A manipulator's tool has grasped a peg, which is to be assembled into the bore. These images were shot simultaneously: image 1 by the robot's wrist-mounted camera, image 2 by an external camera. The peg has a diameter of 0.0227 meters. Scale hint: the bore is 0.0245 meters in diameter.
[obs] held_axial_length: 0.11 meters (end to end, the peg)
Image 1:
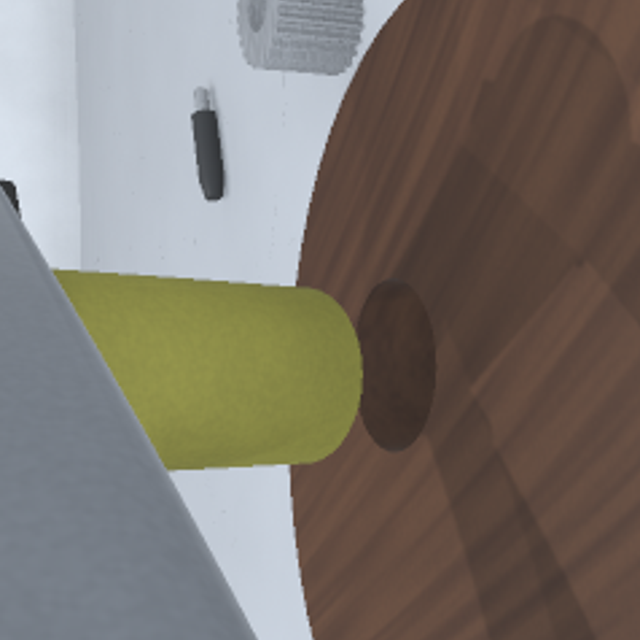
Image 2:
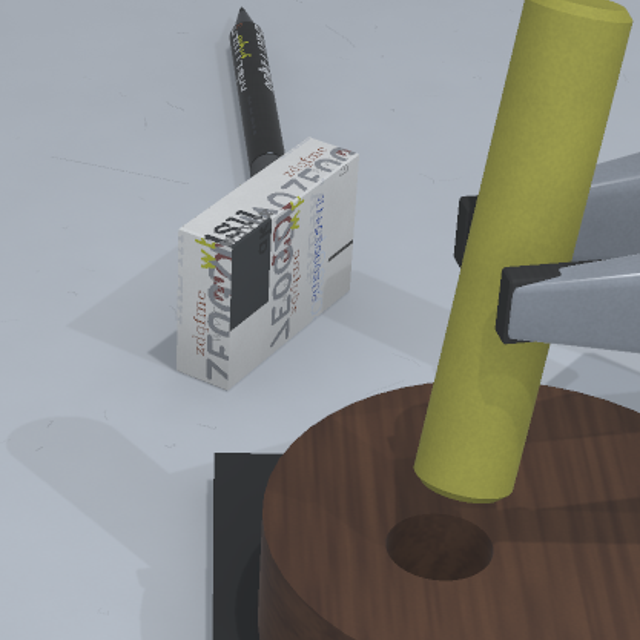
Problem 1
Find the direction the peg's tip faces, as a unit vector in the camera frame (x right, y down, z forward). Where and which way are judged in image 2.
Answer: [-0.21, 0.91, 0.36]

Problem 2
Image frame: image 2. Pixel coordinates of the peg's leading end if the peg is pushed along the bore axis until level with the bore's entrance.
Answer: [455, 538]

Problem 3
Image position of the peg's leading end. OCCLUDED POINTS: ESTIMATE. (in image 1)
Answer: [313, 375]

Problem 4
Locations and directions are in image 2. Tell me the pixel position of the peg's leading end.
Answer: [461, 486]

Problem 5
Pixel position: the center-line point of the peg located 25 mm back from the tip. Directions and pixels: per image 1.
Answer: [155, 374]

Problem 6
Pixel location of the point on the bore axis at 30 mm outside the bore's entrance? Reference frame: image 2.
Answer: [451, 438]

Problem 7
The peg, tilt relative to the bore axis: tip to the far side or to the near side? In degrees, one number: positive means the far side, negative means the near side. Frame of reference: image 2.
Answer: -16

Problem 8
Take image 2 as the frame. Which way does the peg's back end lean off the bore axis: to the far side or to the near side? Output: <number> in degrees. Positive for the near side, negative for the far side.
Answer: -16

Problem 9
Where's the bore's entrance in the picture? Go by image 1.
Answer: [391, 365]

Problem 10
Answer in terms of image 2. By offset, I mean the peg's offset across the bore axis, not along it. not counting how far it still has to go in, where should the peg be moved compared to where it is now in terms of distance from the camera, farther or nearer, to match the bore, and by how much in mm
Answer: nearer, 3.5 mm

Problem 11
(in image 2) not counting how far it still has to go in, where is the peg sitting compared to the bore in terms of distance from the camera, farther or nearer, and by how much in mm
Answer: farther, 3.5 mm

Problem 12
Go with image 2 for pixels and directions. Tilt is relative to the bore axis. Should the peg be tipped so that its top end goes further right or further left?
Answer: left

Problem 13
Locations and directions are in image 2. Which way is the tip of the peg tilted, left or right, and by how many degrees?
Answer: Left, 7 degrees

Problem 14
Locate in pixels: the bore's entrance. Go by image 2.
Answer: [439, 546]

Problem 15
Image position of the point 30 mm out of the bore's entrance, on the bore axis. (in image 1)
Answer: [196, 367]

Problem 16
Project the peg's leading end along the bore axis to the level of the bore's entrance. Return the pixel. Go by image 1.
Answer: [407, 374]

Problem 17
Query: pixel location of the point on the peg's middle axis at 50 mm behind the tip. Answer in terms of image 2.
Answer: [513, 274]

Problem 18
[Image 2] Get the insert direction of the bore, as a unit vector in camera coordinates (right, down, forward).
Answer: [-0.06, 0.80, 0.60]
